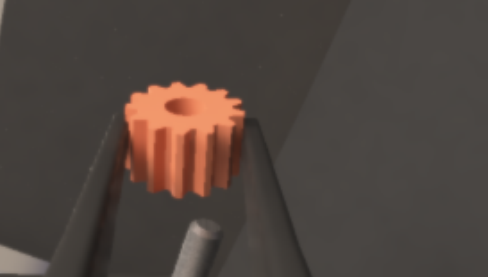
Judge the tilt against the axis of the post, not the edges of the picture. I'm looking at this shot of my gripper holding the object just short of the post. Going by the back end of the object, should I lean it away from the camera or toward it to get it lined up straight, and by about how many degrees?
Away from the camera, 10°
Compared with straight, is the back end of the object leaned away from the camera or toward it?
Toward the camera
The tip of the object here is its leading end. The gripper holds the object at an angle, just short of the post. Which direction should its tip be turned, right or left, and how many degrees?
Left, 13 degrees
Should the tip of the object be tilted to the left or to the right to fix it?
The tip should be tilted to the left.
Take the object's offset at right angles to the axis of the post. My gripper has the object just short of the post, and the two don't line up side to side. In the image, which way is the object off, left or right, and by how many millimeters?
Left, 10.6 mm
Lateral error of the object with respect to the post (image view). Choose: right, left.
Left
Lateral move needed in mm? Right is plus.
10.6 mm
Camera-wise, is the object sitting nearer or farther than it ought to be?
nearer
